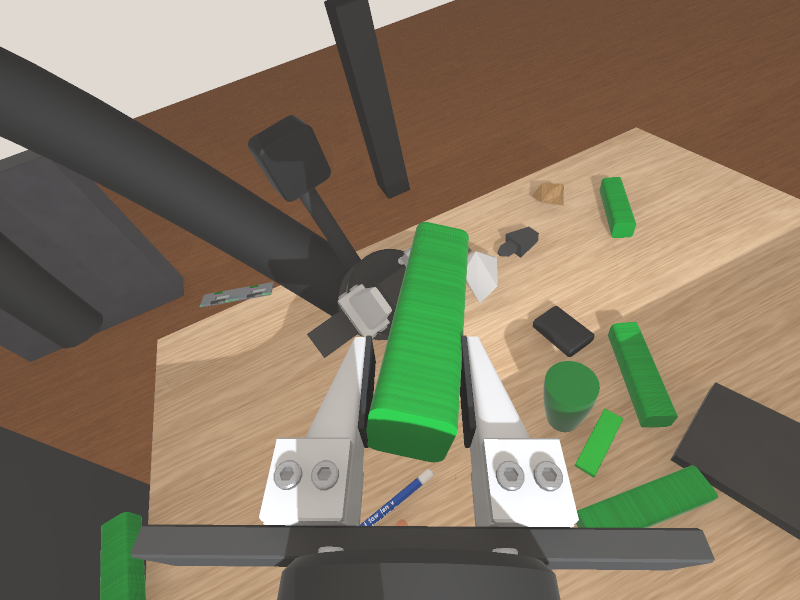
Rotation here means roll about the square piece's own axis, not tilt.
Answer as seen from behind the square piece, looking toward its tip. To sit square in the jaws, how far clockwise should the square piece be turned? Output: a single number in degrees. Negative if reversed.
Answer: -10.0

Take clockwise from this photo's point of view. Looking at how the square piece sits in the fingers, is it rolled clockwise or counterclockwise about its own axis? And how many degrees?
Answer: clockwise, 10.0 deg
